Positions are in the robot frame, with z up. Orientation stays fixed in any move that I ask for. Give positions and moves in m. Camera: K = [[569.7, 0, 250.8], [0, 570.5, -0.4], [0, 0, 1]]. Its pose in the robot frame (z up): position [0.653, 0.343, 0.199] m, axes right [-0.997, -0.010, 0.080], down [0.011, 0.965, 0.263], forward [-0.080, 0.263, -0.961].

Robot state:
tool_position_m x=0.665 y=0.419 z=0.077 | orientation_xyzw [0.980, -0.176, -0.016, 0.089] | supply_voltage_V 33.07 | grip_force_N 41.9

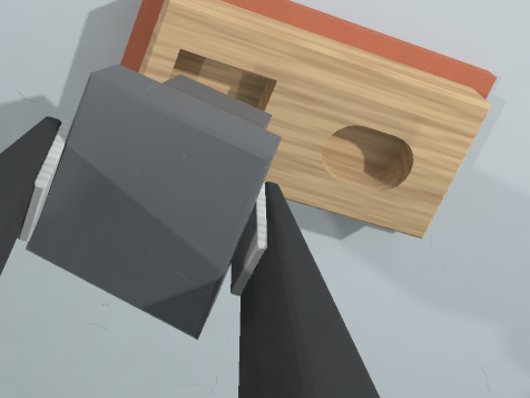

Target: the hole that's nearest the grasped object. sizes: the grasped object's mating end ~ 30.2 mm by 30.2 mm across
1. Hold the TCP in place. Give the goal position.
x=0.665 y=0.419 z=0.077
